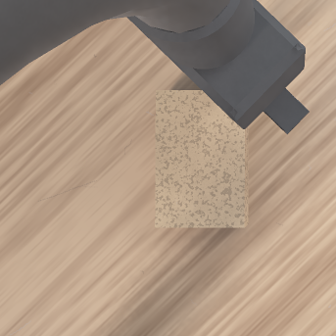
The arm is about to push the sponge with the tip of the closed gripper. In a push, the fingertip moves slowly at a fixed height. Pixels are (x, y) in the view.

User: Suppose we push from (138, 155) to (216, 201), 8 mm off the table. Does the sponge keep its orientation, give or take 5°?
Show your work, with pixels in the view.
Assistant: In the view, it goes mostly right.
The center of mass is at (203, 159).
The push's line passes below the center of mass.
Pushing right, below the center of mass, turns it counterclockwise.
Answer: No
